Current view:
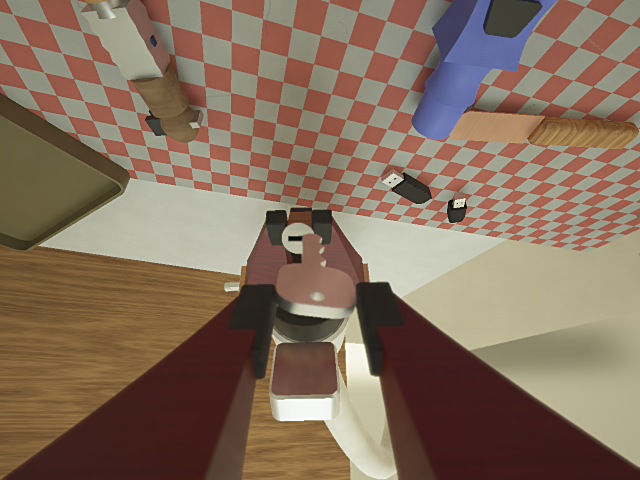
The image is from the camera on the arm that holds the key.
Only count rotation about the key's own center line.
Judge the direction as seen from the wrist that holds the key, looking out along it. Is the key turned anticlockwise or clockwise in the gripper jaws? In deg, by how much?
10 deg clockwise

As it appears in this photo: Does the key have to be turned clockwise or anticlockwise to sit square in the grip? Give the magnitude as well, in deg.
10 deg anticlockwise

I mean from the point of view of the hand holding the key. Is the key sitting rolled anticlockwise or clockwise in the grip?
clockwise
